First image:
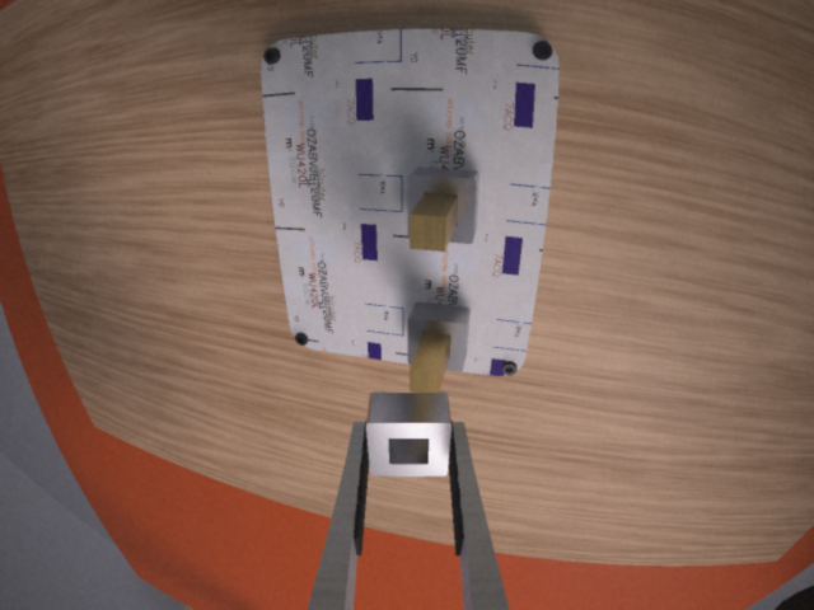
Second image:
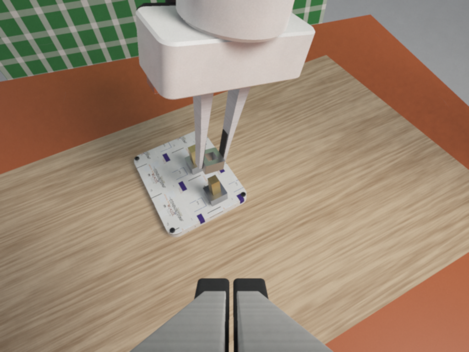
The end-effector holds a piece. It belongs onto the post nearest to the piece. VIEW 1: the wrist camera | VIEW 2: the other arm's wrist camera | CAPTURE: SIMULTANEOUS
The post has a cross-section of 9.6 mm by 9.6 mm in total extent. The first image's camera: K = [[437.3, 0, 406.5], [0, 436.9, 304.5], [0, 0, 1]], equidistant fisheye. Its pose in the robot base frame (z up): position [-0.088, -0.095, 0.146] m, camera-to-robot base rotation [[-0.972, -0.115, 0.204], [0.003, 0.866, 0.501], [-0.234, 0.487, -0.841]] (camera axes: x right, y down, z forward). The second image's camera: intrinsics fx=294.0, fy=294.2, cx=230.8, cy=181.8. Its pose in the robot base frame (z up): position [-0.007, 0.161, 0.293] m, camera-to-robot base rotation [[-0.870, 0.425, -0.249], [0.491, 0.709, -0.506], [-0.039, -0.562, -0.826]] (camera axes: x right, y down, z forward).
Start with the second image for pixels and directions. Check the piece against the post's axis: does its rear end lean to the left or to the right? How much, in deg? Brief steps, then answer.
Leading end at (209, 165)
10 mm back along its center line: (210, 157)
If it were straight, that would be at (208, 158)
The difference has a component of 2.2 px to the right
At about 1.04 px/mm, that's 2.2 / 1.04 = 2.1 mm
Its rear end leans asin(2.1 / 10) = 12° that way, so its leading end points to the left
Answer: Right, 12°

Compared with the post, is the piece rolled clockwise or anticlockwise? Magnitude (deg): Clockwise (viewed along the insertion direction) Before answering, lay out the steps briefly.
Across its leading end, its midline runs from (200, 167) to (218, 162)
Matched to the post, that would run from (200, 167) to (218, 162)
So it's rolled about 0°
Answer: 0°

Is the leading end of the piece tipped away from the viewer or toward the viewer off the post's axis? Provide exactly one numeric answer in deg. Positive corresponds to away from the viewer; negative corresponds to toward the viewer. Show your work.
Leading end at (209, 165)
10 mm back along its center line: (210, 157)
If it were straight, that would be at (208, 158)
The difference has a component of 0.7 px away from the viewer
At about 0.81 px/mm, that's 0.7 / 0.81 = 0.9 mm
Its rear end leans asin(0.9 / 10) = 5° that way, so its leading end points toward the viewer
Answer: -5

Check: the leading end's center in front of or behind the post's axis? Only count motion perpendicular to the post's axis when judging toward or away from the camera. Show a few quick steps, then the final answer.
The second image: leading end at (209, 165), post at (213, 179)
The first image: leading end at (408, 419), post at (424, 382)
Let g be the gap along the axis, d the offset away from the second image's camera, and s the offset to the right in the second image
s ≈ -1.3 mm
In the second image it looks 14.9 mm out along the axis: 0.58 g + 0.82 d = 14.9
In the first image it looks 11.2 mm out along the axis: 0.66 g - 0.74 d + 0.1 s = 11.2
Solving: g = 20.9 mm, d = 3.4 mm
Answer: Behind
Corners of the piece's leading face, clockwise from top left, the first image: (369, 391), (448, 391), (444, 444), (373, 444)
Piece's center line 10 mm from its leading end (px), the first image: (408, 446)
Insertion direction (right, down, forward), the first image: [0.23, -0.49, 0.84]
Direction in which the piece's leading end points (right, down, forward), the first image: [0.00, -0.49, 0.87]
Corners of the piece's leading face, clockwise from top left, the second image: (195, 160), (214, 155), (223, 169), (205, 175)
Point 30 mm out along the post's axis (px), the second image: (210, 161)
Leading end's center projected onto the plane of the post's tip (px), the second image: (211, 177)
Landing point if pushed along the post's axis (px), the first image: (424, 373)

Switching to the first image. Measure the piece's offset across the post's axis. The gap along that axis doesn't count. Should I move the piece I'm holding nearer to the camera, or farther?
I should move it farther.
